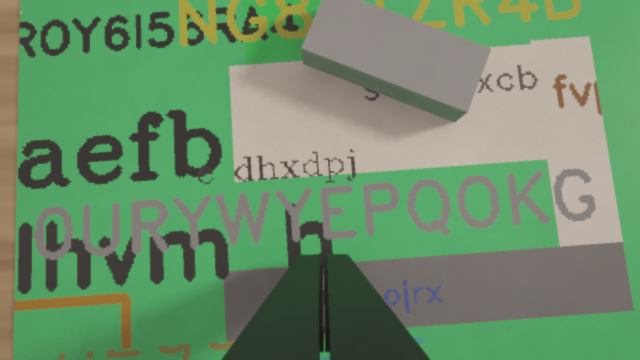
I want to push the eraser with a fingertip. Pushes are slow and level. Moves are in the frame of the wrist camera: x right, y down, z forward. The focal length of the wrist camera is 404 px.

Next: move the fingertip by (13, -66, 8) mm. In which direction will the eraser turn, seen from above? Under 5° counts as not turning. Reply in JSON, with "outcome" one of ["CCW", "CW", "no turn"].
{"outcome": "CW"}
